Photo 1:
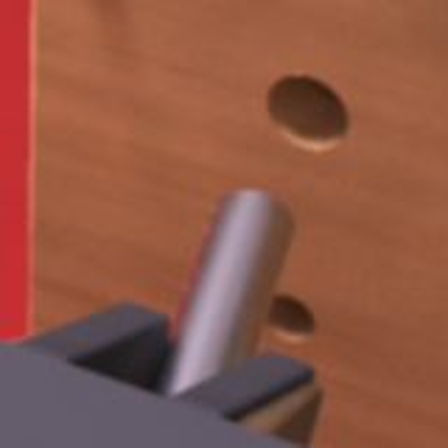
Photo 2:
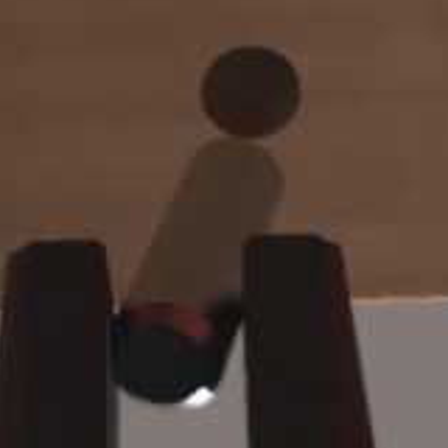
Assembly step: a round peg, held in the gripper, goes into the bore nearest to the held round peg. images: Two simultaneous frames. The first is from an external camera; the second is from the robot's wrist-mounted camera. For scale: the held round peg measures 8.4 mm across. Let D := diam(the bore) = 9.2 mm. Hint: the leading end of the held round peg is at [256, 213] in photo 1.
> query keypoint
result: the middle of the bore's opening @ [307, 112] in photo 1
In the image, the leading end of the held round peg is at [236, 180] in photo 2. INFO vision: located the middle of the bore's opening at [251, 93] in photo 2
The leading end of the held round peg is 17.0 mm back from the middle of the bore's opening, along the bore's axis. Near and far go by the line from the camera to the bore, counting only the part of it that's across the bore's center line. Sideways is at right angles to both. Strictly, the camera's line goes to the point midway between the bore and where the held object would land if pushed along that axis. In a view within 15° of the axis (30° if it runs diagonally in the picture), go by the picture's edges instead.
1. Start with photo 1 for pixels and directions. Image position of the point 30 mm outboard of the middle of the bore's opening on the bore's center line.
[184, 284]
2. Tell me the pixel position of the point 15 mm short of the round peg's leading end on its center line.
[220, 319]
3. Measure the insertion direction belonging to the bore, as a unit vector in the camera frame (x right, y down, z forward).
[0.47, -0.62, 0.63]
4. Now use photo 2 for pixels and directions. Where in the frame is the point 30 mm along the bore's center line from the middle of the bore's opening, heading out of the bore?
[266, 259]
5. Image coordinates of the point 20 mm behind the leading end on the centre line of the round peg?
[192, 287]
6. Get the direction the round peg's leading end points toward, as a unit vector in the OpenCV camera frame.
[0.12, -0.51, 0.85]
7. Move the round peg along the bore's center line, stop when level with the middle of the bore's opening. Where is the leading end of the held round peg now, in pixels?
[230, 92]
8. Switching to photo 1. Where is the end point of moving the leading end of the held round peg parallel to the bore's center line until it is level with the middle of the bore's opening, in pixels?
[324, 118]
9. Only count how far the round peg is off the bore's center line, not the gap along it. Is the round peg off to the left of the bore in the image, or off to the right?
It's off to the right.
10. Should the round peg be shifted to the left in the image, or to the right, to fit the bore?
It should be shifted to the left.
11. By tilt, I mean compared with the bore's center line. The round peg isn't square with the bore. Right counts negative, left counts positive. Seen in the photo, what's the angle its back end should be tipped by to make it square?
12°
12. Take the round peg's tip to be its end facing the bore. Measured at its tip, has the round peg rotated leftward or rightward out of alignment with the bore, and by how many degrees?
Leftward, 12°
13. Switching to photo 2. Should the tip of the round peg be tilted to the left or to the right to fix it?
The tip should be tilted to the left.
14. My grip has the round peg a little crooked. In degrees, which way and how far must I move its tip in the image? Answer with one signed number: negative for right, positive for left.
11°
